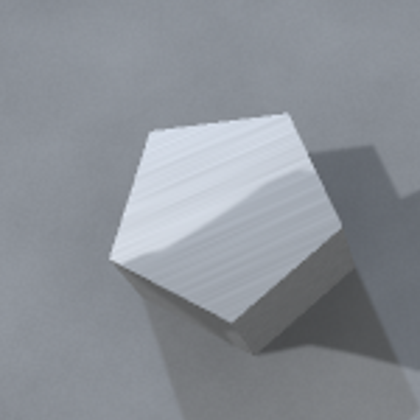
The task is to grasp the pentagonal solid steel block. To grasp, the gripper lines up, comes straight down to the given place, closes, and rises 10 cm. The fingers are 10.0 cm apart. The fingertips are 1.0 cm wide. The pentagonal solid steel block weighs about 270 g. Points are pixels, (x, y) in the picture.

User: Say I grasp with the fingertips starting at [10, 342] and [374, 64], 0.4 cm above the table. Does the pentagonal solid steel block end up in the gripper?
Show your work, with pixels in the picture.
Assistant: Way in: clear.
The fingers overlap it by 2.0 cm from their tips.
They meet a corner or a slope.
That's too steep for friction to hold.
Answer: No
